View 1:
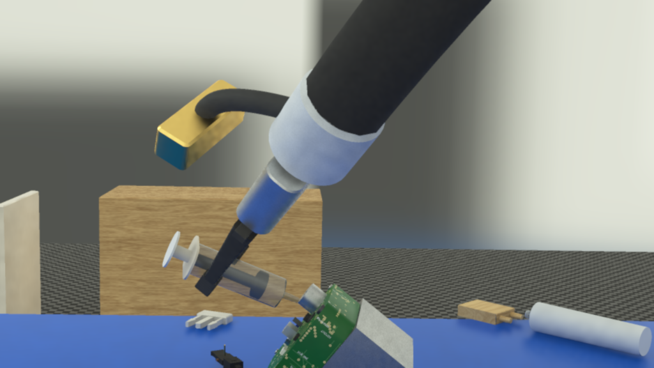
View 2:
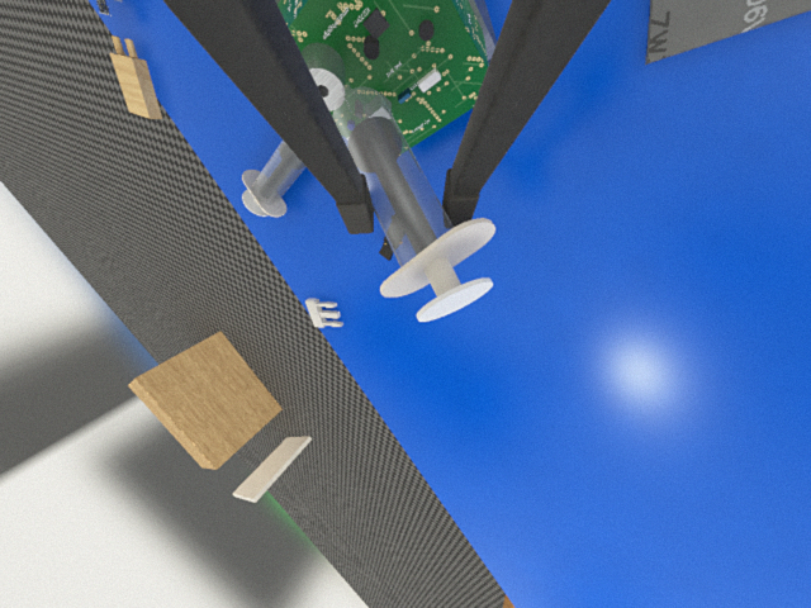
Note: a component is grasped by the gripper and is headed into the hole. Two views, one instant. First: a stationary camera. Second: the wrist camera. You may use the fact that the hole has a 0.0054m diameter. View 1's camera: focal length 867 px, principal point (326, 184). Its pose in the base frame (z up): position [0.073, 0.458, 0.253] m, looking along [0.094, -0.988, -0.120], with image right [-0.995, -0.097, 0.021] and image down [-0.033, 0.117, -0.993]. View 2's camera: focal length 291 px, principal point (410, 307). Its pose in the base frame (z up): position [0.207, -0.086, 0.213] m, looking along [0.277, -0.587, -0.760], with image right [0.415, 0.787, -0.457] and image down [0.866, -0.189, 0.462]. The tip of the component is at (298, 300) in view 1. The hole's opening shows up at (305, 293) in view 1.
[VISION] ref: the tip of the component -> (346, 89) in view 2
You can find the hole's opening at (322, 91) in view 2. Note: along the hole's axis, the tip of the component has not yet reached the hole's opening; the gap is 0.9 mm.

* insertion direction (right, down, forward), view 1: [0.78, 0.63, 0.00]
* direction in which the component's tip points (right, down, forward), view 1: [0.88, 0.40, 0.26]
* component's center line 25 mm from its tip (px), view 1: (267, 288)
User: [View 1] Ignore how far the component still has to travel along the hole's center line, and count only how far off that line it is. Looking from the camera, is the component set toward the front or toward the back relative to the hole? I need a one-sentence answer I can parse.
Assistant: It is set toward the front.
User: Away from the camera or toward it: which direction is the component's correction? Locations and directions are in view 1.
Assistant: Away from the camera.
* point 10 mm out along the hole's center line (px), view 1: (294, 284)
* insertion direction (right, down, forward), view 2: [-0.05, -0.97, 0.24]
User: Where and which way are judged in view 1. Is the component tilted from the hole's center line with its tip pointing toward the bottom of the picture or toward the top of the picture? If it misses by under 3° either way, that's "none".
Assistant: up
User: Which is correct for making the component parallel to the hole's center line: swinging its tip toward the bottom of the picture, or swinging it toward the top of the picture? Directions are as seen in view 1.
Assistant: down
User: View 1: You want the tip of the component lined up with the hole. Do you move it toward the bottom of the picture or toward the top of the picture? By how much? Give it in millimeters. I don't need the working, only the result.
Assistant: 8 mm up
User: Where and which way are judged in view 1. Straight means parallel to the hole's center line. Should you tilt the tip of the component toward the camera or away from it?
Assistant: toward
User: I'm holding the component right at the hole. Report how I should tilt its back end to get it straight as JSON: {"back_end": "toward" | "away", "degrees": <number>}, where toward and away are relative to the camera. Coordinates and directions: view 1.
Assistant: {"back_end": "away", "degrees": 14}
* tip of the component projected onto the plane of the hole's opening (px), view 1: (299, 301)
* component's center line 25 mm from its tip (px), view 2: (368, 133)
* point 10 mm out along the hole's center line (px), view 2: (321, 110)
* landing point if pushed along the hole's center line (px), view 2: (346, 87)
